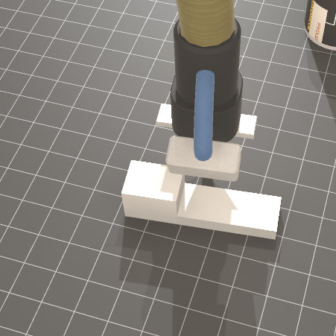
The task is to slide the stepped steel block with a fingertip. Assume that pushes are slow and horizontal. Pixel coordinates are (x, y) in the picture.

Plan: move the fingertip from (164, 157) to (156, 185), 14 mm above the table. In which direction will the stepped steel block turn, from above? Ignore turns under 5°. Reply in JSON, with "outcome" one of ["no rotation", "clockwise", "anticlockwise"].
{"outcome": "anticlockwise"}
